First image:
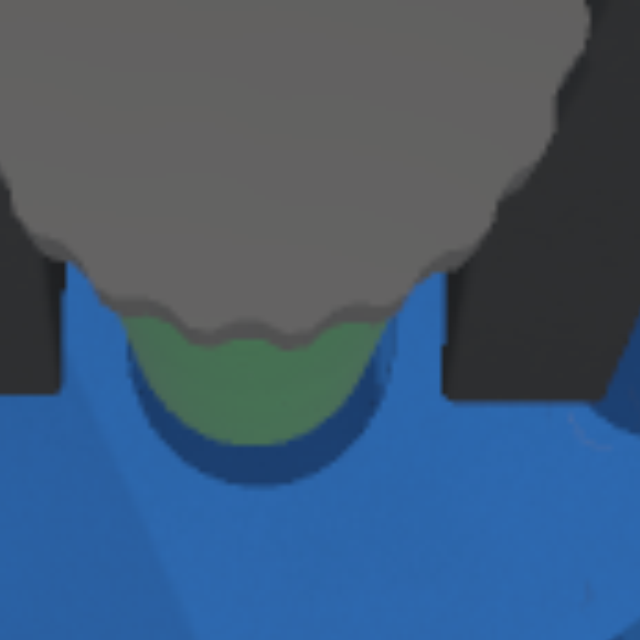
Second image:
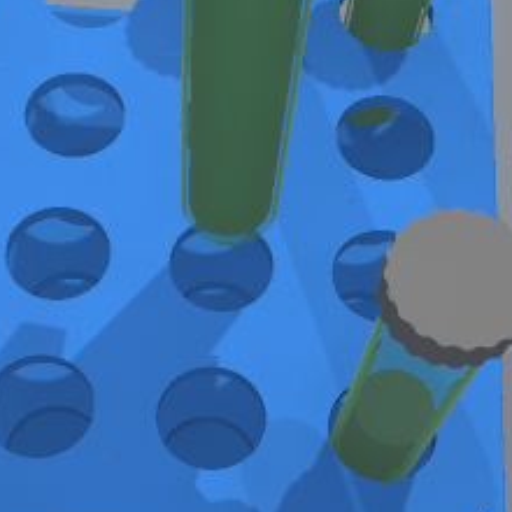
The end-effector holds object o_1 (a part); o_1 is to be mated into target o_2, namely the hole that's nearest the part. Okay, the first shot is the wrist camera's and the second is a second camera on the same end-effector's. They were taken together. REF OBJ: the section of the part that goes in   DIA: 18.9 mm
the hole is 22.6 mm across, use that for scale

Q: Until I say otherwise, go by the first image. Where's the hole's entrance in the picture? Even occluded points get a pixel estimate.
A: (260, 340)

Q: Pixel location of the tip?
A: (253, 310)

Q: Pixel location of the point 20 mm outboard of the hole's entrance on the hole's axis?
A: (261, 317)

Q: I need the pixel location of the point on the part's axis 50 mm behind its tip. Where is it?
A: (255, 226)

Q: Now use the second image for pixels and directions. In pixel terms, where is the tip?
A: (229, 204)

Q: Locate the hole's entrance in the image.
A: (221, 264)

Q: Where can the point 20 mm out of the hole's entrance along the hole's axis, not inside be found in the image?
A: (225, 216)

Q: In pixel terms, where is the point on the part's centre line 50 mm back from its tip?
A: (244, 32)

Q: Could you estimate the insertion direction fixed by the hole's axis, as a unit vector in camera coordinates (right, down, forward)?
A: [-0.04, 0.34, 0.94]

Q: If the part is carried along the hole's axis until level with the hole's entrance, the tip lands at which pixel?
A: (224, 265)

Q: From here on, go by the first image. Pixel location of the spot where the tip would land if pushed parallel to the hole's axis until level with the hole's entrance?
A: (253, 340)

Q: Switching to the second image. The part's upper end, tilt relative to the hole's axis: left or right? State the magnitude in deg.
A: 0°

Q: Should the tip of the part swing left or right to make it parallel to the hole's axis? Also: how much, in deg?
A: 0°

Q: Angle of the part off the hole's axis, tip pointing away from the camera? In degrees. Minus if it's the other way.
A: 0

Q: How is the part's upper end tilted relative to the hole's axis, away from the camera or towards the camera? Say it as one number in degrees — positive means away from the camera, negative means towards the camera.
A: 0

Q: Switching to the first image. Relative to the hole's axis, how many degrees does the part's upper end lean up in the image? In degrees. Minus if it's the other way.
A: 0
